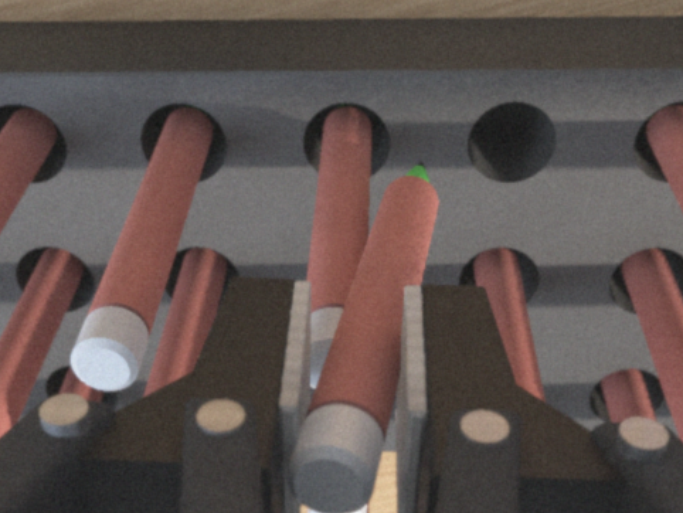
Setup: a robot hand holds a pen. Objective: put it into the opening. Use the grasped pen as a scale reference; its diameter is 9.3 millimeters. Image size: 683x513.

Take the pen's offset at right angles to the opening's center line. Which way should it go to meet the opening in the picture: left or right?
Right

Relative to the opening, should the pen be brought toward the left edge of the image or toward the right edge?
It should be brought toward the right edge.

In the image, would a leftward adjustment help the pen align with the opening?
No

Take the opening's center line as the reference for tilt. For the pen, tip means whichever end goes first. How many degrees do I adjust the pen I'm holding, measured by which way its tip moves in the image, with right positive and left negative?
-6°

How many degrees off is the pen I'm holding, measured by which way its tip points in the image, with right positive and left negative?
6°

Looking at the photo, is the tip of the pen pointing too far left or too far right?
It's pointing too far right.

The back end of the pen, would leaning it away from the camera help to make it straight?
Yes

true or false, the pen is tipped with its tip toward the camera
false

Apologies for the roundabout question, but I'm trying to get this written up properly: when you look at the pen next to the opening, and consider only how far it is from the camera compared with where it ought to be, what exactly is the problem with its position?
It's too close to the camera
